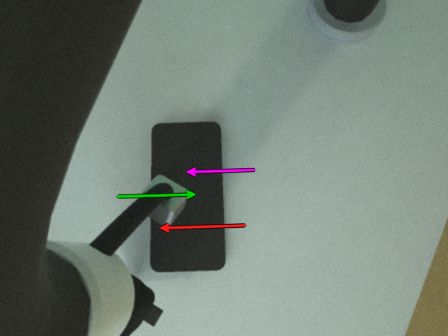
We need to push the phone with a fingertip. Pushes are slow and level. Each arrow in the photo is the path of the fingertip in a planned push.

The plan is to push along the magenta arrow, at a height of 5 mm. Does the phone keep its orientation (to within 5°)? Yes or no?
No
